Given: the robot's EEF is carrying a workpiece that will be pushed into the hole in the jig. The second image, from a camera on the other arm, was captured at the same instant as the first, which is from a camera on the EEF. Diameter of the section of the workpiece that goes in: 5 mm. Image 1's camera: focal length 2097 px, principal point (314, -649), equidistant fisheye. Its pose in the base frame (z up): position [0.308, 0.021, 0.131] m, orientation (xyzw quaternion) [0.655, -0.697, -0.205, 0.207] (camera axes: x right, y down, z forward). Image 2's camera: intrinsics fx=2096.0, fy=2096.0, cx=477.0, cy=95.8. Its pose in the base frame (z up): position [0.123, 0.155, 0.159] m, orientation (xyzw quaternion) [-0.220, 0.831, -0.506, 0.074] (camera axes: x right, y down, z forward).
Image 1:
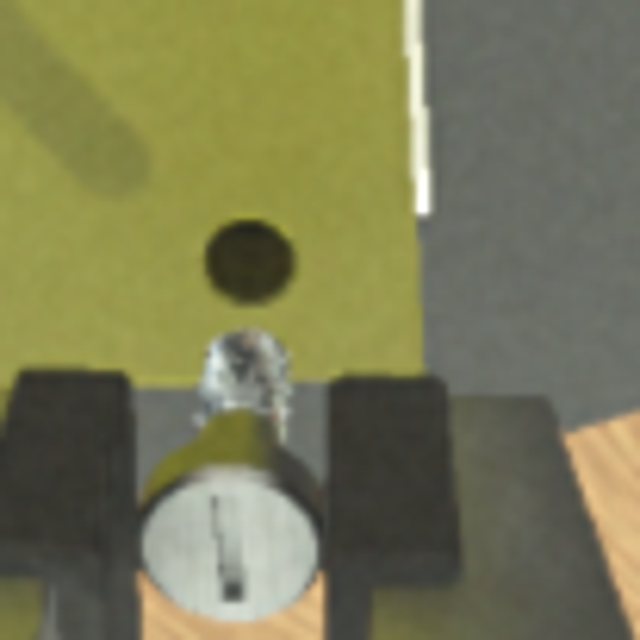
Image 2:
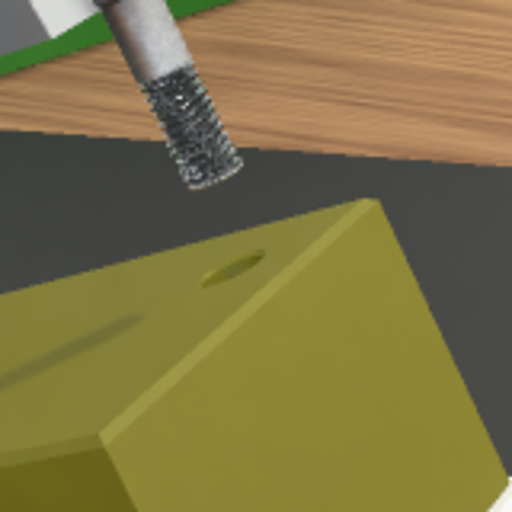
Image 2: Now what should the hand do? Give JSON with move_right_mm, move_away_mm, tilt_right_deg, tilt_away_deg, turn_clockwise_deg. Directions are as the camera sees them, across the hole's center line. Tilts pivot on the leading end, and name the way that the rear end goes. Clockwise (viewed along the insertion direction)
{"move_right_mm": -2.1, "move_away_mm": 1.9, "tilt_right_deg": 0, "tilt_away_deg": 0, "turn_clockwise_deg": 0}
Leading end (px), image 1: (247, 362)
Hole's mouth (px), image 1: (248, 262)
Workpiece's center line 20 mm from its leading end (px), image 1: (229, 548)
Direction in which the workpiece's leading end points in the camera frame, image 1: [0.01, -0.02, 1.00]
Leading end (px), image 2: (216, 177)
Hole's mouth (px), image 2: (231, 268)
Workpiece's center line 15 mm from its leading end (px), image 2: (135, 10)
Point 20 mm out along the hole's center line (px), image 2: (124, 50)
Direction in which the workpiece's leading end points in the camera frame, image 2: [0.40, 0.89, 0.21]
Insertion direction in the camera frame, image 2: [0.40, 0.89, 0.21]
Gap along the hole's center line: 7.8 mm
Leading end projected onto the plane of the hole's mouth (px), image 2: (257, 261)
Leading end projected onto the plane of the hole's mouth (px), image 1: (252, 303)

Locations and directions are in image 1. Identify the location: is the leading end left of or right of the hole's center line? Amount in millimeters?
Right, 0.5 mm
